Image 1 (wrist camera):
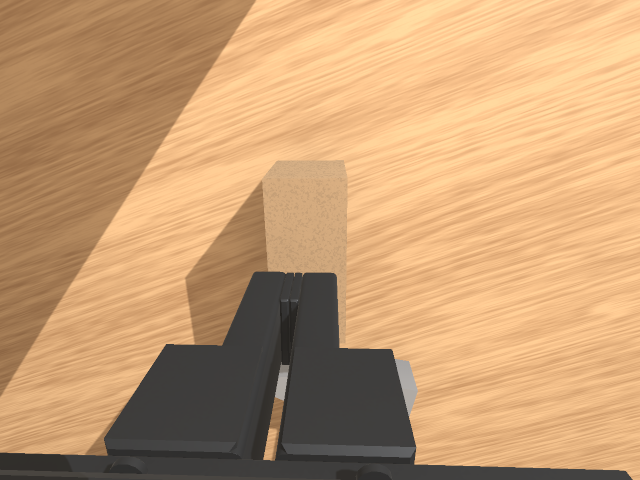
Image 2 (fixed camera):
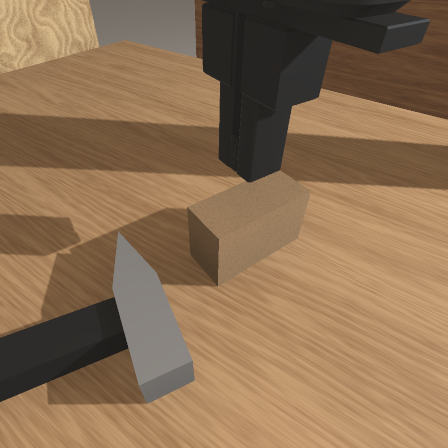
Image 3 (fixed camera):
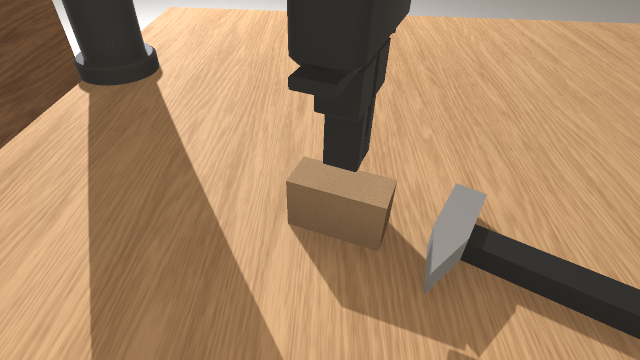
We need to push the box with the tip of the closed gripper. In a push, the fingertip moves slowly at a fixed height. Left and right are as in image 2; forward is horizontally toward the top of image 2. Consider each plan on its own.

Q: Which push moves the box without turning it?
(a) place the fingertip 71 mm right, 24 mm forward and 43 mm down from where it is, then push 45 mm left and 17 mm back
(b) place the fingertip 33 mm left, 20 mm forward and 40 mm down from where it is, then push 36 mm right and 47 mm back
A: (a)

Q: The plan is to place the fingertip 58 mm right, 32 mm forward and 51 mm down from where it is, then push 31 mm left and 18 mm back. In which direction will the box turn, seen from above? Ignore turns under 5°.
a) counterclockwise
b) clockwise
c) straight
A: c

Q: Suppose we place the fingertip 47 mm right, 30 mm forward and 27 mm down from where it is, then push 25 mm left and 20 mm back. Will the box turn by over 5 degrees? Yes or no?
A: No

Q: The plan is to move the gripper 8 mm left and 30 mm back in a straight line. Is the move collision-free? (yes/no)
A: yes

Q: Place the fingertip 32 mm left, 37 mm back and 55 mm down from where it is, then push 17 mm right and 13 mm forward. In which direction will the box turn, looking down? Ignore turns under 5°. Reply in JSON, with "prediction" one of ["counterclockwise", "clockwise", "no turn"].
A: {"prediction": "no turn"}

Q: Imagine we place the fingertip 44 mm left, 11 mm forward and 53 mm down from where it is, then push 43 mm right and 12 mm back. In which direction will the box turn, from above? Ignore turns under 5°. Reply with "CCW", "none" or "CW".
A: CCW

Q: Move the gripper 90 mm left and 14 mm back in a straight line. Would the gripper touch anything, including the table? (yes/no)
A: no
